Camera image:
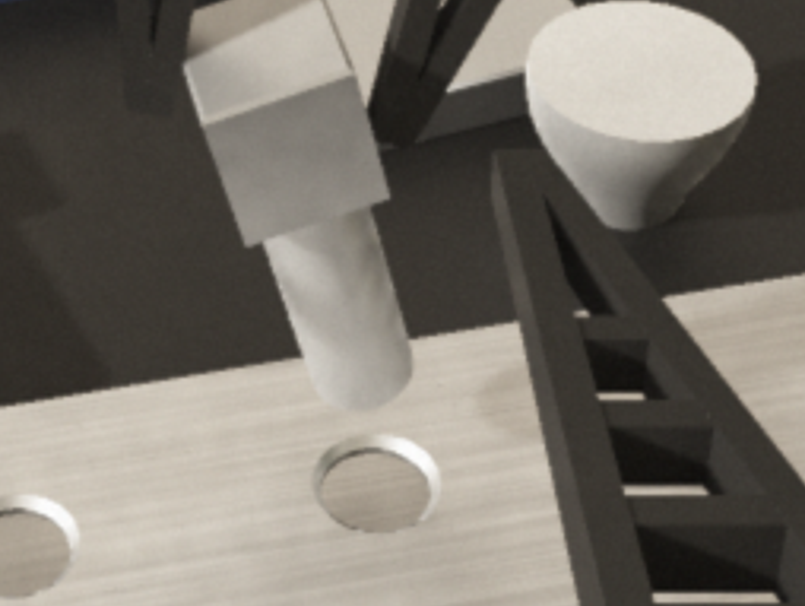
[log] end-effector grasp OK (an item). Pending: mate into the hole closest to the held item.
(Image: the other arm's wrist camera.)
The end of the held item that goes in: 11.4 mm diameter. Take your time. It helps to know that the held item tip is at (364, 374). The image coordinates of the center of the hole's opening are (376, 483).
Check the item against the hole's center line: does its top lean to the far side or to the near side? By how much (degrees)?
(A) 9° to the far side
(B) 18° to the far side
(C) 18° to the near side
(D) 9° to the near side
D
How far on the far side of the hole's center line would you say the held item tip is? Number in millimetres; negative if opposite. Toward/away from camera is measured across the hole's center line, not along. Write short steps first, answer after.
Tip at (364, 374), hole at (376, 483)
Gap along the axis ≈ 12.5 mm
Pushed straight in, it lands at (360, 449)
Its miss has a component of 32.5 px to the far side
Scale that way ≈ 6.72 px/mm
Offset = 32.5 / 6.72 = 4.8 mm
Answer: 4.8
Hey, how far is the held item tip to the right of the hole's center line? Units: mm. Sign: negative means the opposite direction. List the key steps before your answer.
Tip at (364, 374), hole at (376, 483)
Gap along the axis ≈ 12.5 mm
Pushed straight in, it lands at (360, 449)
Its miss has a component of 17.5 px left
Scale that way ≈ 8.86 px/mm
Offset = 17.5 / 8.86 = 2.0 mm
Answer: -2.0
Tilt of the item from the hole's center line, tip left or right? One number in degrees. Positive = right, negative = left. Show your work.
Tip at (364, 374)
50 mm back along its center line: (267, 70)
If it were straight, that would be at (383, 12)
The difference has a component of 111.7 px left
At about 10.68 px/mm, that's 111.7 / 10.68 = 10.5 mm
Its top leans asin(10.5 / 50) = 12° that way, so its tip points right
Answer: 12
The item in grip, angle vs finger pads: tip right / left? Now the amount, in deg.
right, 25°
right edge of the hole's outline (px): (431, 487)
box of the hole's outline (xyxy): [321, 441, 431, 526]
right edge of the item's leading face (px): (404, 372)
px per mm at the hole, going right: 8.9
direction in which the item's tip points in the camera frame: [0.26, 0.63, 0.73]
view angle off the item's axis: 36°
